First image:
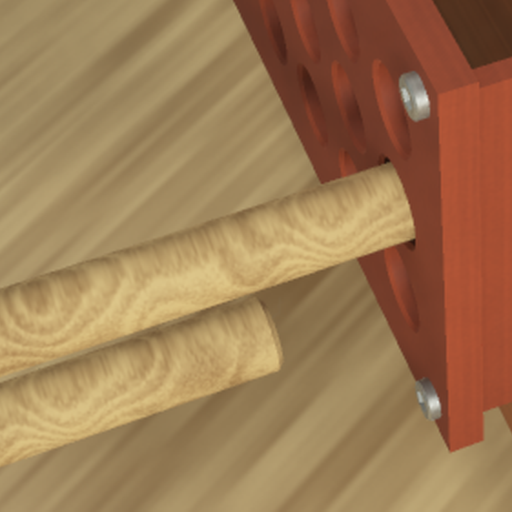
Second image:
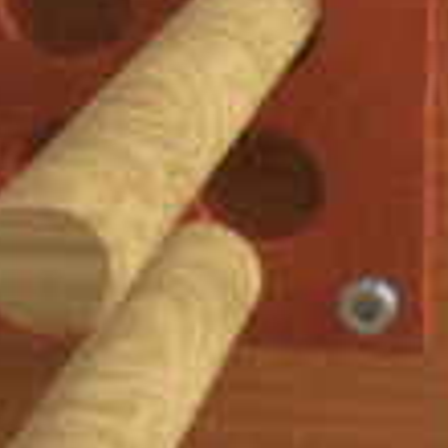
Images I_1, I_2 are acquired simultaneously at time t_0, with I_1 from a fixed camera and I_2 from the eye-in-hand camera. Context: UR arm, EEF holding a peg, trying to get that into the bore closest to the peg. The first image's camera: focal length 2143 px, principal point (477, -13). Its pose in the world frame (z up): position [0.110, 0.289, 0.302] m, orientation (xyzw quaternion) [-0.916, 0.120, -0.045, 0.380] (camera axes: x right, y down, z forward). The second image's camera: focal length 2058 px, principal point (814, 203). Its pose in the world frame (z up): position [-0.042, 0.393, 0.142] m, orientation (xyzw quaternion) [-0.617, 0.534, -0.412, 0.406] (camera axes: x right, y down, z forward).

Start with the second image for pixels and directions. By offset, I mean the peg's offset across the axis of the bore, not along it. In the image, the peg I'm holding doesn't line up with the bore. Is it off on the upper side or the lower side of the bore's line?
lower

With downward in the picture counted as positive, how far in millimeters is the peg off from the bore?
+1.9 mm
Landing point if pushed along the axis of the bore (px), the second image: (246, 206)
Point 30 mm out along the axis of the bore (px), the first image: (184, 360)
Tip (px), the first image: (272, 331)
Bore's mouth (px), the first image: (401, 286)
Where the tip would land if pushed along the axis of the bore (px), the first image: (398, 288)
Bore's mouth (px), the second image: (258, 187)

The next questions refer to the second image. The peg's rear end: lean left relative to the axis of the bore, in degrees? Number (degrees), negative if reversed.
0
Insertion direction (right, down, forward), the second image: [-0.05, -0.33, 0.94]
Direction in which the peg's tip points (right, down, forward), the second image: [-0.05, -0.33, 0.94]

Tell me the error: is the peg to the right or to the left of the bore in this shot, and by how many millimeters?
To the left, 1.3 millimeters
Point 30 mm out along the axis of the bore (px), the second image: (185, 304)
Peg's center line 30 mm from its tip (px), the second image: (114, 417)
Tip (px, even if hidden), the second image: (204, 272)
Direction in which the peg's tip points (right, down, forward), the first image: [0.92, -0.28, 0.27]
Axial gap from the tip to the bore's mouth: 17.9 mm

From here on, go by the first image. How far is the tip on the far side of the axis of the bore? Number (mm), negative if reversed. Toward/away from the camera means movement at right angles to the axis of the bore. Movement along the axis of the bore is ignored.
2.3

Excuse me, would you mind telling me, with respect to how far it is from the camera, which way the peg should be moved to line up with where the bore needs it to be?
Nearer the camera

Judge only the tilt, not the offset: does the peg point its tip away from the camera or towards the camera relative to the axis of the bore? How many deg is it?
0°
